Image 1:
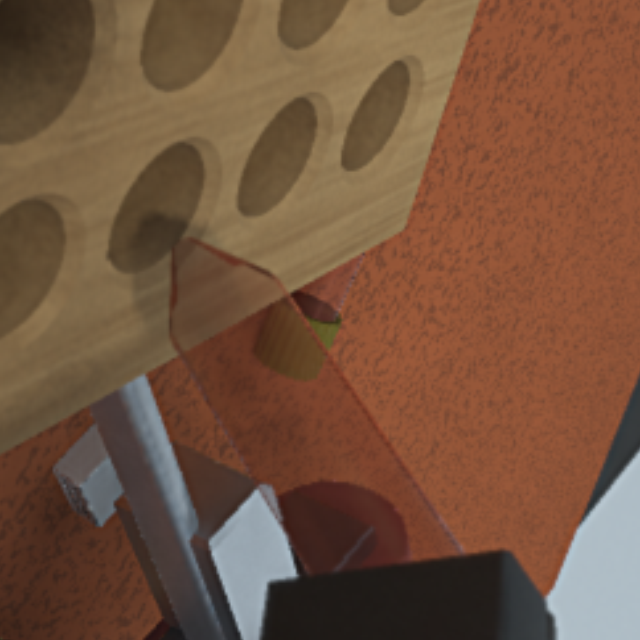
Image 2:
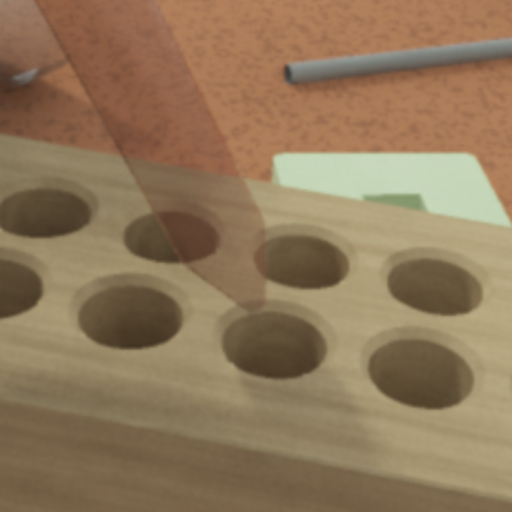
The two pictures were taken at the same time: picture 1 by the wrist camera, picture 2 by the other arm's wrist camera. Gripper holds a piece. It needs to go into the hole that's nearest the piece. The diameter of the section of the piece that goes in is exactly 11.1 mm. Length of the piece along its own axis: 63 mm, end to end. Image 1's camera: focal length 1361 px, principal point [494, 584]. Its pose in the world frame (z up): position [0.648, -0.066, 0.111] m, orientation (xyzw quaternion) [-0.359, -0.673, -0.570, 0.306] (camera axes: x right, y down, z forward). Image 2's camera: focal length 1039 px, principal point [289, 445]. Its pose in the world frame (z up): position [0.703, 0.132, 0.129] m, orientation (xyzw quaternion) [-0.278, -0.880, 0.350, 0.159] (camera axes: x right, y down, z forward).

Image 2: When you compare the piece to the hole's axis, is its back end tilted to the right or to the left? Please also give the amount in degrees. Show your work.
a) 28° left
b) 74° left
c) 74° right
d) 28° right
Leading end at [256, 305]
30 mm back along its center line: [141, 87]
If it were straight, that would be at [274, 76]
The difference has a component of 134.4 px to the left
At about 9.42 px/mm, that's 134.4 / 9.42 = 14.3 mm
Its back end leans asin(14.3 / 30) = 28° that way, so its leading end points to the right
So: a
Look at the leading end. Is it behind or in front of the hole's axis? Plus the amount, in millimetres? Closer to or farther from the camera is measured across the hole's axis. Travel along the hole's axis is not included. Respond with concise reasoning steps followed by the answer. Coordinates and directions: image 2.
Image 2: leading end at [256, 305], hole at [275, 337]
Image 1: leading end at [185, 249], hole at [166, 216]
Let g be the gap along the axis, d the offset away from image 2's camera, and s the offset to the right in image 2
s ≈ -2.7 mm
In image 2 it looks 3.7 mm out along the axis: 0.78 g + 0.63 d + 0.01 s = 3.7
In image 1 it looks 2.9 mm out along the axis: 0.88 g - 0.34 d + 0.34 s = 2.9
Solving: g = 4.5 mm, d = 0.4 mm
So: Behind, 0.4 mm
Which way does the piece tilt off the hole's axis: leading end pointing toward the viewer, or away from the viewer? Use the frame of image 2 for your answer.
Toward
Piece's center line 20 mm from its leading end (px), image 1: [275, 390]
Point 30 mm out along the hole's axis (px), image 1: [426, 382]
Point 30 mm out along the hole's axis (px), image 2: [296, 120]
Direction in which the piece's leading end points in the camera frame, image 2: [0.40, 0.71, 0.59]
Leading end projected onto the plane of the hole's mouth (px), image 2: [254, 333]
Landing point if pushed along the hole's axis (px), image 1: [147, 224]
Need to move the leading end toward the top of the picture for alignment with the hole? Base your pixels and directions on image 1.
Yes
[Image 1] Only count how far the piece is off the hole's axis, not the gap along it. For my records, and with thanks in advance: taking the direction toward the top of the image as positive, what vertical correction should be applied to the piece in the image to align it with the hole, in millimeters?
+1.7 mm
